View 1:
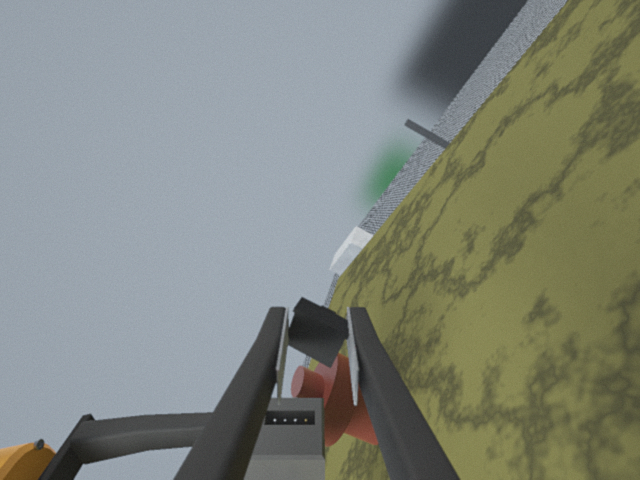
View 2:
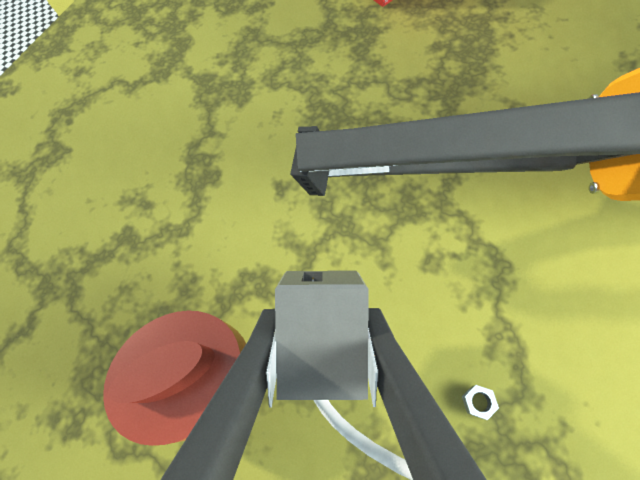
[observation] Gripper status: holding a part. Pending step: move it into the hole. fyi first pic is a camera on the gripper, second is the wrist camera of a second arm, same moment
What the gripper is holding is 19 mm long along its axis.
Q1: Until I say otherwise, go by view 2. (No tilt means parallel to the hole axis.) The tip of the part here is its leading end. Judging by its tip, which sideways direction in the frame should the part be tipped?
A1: Right
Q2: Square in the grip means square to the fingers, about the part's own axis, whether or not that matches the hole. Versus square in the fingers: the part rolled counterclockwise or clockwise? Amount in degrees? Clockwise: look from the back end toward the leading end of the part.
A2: Clockwise, 22 degrees
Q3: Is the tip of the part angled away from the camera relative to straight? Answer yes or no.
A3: no
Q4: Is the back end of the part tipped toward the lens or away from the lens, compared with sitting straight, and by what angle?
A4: Away from the lens, 17°
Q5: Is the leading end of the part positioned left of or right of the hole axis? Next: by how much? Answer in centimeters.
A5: Left, 0.13 cm
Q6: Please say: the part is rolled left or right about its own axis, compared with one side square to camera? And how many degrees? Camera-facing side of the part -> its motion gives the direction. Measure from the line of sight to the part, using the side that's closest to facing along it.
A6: Left, 24 degrees
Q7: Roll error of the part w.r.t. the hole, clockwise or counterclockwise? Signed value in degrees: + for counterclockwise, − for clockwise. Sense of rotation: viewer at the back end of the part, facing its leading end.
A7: -20
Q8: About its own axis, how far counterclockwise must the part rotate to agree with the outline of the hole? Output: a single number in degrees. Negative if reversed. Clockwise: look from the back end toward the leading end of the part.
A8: 20
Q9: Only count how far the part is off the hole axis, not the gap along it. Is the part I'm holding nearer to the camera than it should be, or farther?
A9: It's farther than it should be.
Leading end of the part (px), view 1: [309, 350]
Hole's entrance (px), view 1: [290, 417]
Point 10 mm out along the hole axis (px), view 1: [289, 398]
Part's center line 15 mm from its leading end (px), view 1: [321, 322]
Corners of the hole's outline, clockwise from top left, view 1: [266, 410], [315, 410], [315, 424], [264, 424]
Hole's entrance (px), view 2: [312, 276]
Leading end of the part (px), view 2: [308, 186]
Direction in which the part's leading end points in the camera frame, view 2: [-0.18, 0.96, -0.21]
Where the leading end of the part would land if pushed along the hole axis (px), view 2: [309, 272]
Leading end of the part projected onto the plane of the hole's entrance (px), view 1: [310, 414]
